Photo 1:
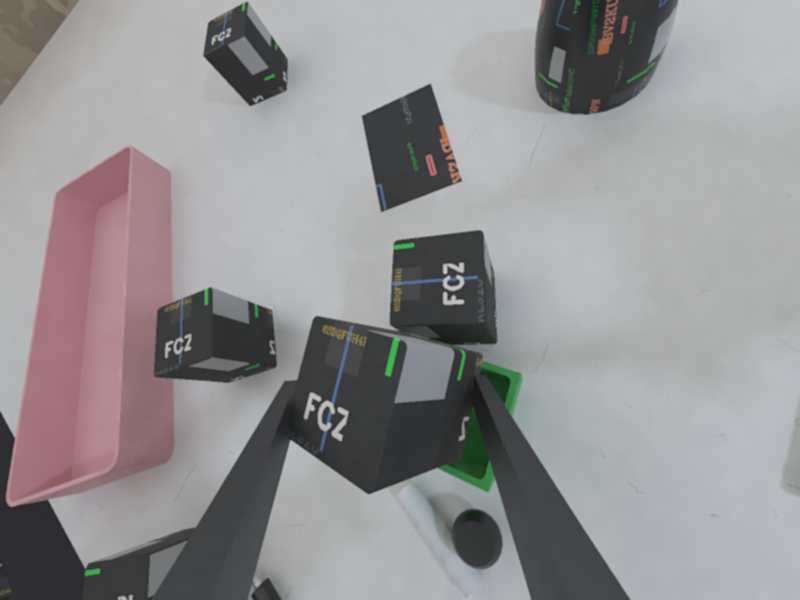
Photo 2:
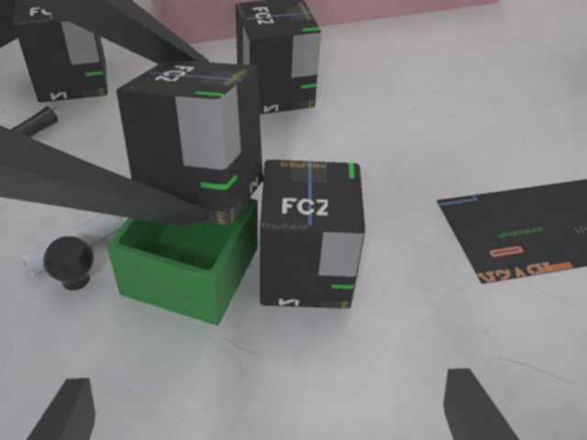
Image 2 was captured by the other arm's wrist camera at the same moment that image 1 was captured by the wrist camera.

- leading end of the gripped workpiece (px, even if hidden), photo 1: (428, 390)
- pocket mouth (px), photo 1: (448, 408)
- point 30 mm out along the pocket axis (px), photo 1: (430, 409)
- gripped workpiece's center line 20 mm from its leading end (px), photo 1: (398, 391)
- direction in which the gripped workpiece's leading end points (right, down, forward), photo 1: [0.59, 0.20, 0.78]
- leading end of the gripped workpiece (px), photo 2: (202, 195)
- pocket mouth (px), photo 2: (185, 221)
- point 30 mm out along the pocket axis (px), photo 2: (178, 167)
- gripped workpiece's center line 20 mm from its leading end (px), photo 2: (197, 150)
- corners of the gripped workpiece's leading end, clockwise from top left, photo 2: (136, 212), (180, 170), (263, 180), (228, 225)
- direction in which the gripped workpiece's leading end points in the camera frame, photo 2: [0.02, 0.86, 0.50]
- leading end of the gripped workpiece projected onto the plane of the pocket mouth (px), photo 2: (204, 210)
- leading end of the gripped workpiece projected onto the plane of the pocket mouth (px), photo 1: (433, 390)
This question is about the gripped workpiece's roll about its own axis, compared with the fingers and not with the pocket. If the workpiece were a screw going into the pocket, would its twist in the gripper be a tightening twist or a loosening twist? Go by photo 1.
It would be a tightening twist of 19 degrees.
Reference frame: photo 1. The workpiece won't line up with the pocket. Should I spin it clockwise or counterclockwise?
Spin it 2° clockwise.
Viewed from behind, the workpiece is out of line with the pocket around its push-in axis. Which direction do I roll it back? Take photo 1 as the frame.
Clockwise
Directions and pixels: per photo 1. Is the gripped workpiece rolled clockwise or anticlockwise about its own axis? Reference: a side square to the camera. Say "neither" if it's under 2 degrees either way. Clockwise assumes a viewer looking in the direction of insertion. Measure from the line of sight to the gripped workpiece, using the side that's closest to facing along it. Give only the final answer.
clockwise
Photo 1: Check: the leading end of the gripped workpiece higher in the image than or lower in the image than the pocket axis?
higher
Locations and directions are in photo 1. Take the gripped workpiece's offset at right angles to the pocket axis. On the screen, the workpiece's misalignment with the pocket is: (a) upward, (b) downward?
(a) upward
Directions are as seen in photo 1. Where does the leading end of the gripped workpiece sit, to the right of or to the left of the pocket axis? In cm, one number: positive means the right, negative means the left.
-0.62
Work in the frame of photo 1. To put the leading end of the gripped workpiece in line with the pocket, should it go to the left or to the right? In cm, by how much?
0.62 cm right
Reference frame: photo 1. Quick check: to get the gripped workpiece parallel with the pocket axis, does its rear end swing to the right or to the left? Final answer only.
right
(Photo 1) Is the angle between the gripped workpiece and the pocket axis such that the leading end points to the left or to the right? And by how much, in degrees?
17 degrees right
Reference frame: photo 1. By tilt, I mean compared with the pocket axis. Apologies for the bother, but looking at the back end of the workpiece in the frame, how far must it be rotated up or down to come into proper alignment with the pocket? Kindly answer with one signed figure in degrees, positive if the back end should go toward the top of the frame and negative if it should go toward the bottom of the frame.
+3°
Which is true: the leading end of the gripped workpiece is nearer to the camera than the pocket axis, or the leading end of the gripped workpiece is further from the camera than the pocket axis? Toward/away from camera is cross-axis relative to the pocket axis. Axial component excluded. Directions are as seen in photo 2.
further
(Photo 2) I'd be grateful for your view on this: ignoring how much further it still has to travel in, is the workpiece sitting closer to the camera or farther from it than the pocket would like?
farther
